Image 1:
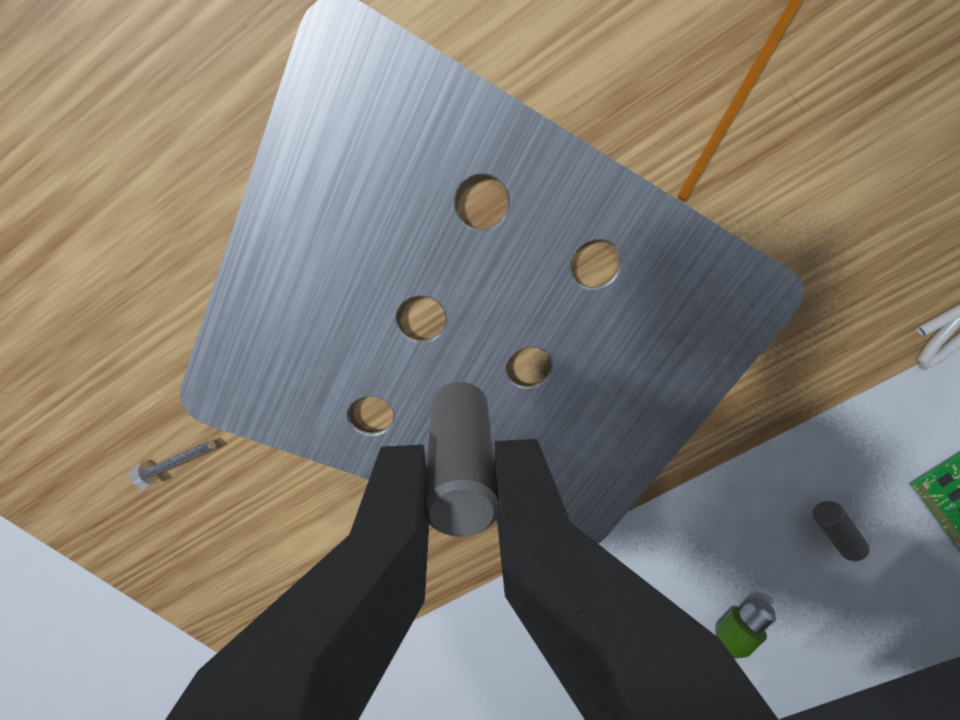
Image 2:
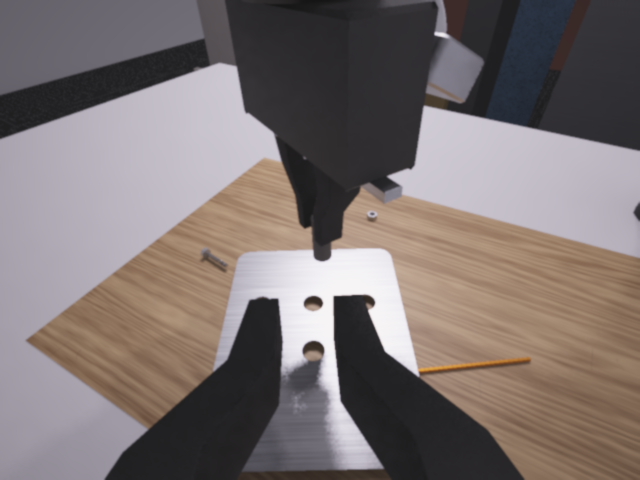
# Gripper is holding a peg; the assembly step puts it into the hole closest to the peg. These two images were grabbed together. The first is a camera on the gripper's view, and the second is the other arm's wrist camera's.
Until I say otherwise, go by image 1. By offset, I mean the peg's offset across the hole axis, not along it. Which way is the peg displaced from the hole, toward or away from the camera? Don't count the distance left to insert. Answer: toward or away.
toward
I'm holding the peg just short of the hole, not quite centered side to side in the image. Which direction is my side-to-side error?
Rightward.
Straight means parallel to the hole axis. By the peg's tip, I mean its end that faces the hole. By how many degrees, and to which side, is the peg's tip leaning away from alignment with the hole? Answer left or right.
2 degrees, right
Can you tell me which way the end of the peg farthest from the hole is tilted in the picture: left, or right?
Left
